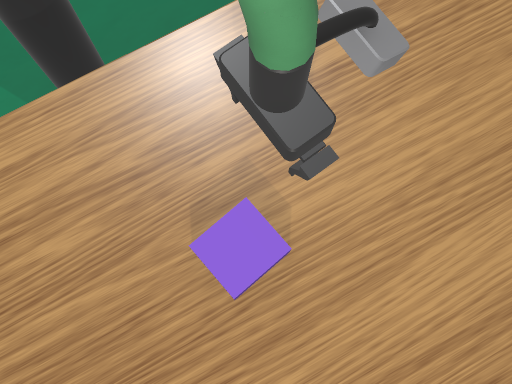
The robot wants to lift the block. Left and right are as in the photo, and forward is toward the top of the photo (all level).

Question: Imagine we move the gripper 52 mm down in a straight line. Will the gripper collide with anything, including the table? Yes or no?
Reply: No
